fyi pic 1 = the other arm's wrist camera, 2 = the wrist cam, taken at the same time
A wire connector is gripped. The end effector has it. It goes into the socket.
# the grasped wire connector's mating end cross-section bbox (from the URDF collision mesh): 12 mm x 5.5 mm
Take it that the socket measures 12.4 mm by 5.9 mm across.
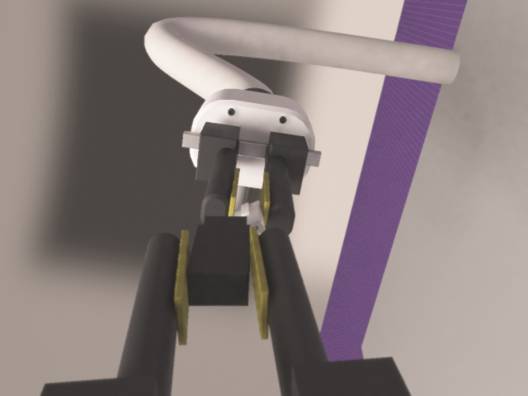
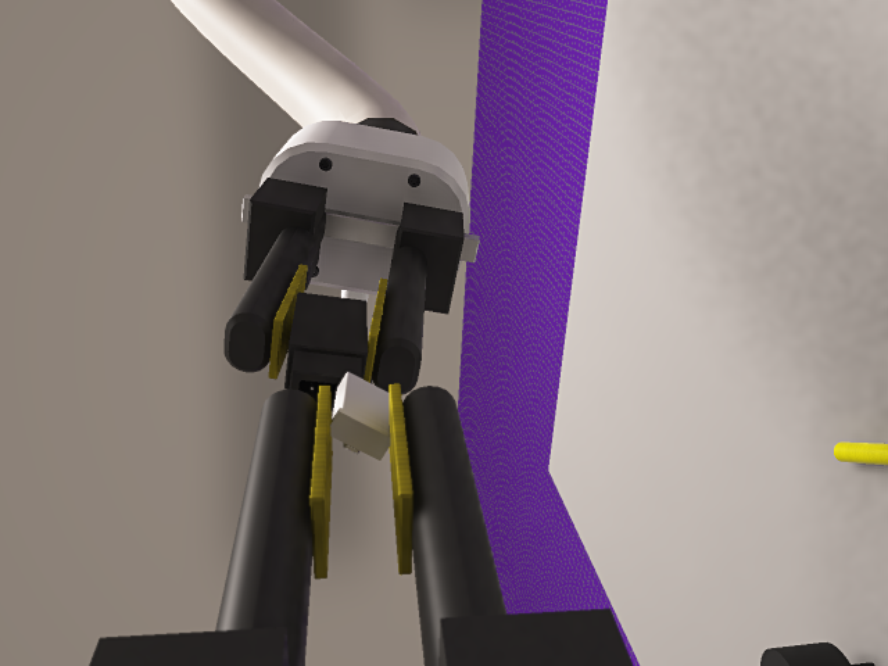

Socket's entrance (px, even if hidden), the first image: [226, 226]
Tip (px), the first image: [249, 230]
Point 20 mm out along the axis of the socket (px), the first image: [229, 205]
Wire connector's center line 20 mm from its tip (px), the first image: [248, 213]
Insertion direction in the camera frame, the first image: [0.00, 0.42, -0.91]
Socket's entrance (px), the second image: [324, 393]
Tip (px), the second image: [363, 391]
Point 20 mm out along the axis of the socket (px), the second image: [320, 440]
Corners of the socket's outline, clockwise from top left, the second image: [299, 379], [351, 385], [348, 406], [297, 400]
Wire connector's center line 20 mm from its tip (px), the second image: [360, 429]
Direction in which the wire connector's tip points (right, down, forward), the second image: [-0.06, -0.34, 0.94]
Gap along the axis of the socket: 1.7 mm
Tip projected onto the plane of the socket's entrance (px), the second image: [363, 387]
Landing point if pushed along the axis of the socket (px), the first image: [249, 232]
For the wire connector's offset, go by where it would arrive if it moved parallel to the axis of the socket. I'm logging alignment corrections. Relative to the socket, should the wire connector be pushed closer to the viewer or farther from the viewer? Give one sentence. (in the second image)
It should be pushed farther from the viewer.
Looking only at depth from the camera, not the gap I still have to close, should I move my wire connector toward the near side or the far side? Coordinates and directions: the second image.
Toward the far side.
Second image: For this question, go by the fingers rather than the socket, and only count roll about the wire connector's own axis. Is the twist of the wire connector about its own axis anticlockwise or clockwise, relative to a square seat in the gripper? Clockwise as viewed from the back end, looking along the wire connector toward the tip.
Clockwise
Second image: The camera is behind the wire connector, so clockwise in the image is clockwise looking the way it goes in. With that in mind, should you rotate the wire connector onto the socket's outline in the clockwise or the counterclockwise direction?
Rotate it in the counterclockwise direction.
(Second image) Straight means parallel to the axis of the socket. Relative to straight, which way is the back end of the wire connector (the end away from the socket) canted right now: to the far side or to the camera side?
Camera side
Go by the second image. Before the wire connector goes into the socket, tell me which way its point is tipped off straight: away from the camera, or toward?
Away
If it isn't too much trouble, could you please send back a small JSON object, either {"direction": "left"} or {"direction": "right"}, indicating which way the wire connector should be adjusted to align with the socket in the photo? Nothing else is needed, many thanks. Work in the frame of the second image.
{"direction": "left"}
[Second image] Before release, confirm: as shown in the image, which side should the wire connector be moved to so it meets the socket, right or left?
Left
